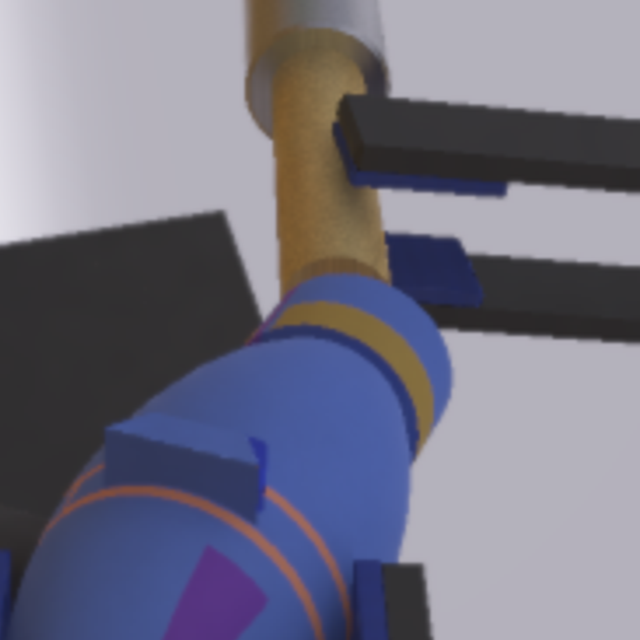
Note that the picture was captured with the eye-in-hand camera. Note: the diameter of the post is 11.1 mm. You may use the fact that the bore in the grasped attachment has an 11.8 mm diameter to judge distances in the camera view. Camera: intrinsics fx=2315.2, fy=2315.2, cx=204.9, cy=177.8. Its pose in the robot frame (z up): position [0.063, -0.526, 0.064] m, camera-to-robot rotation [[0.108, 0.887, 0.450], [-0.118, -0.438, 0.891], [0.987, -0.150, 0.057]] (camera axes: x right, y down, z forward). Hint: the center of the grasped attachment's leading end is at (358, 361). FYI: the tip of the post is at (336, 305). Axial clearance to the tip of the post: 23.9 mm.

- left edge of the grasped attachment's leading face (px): (266, 352)
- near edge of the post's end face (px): (331, 256)
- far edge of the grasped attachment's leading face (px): (363, 447)
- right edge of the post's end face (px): (392, 300)
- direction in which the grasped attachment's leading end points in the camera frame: [0.38, -0.40, 0.84]
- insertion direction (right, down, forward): [0.01, -0.45, 0.89]
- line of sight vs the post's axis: 30°
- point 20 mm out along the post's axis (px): (345, 416)
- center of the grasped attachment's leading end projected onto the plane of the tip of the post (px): (345, 232)

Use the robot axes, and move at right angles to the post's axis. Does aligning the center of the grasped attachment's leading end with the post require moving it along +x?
yes

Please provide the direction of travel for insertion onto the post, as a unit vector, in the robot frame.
[0.00, 0.99, 0.13]

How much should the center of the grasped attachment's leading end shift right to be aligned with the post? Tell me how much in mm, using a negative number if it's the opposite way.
-2

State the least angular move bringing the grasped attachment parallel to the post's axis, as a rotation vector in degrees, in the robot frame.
[-22, 0, 4]

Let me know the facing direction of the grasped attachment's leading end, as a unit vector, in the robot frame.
[0.06, 0.87, 0.48]

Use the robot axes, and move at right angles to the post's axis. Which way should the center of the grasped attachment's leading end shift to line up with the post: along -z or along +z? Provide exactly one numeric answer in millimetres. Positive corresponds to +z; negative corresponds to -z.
-2

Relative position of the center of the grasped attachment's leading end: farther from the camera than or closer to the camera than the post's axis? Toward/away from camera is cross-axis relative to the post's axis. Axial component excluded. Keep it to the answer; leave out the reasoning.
closer

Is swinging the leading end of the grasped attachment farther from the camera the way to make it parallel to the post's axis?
no

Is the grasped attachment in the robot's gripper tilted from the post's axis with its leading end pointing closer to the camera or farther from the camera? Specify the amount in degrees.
farther, 4°

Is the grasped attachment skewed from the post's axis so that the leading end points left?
no

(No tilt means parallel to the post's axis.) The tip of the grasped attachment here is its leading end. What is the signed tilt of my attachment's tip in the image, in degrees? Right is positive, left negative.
22°
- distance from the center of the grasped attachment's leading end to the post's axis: 8 mm
